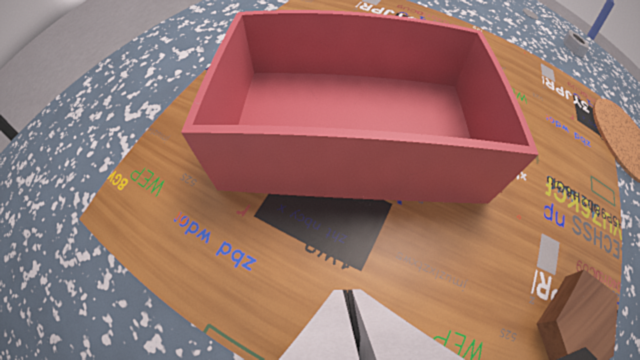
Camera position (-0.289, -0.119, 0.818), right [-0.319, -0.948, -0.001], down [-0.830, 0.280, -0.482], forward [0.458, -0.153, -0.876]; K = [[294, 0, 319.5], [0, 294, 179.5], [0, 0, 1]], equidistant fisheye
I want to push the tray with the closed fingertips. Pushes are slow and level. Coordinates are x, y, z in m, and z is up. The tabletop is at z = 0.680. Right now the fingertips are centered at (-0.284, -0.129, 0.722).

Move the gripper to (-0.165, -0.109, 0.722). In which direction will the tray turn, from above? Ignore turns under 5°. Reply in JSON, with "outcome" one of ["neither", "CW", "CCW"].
{"outcome": "CW"}
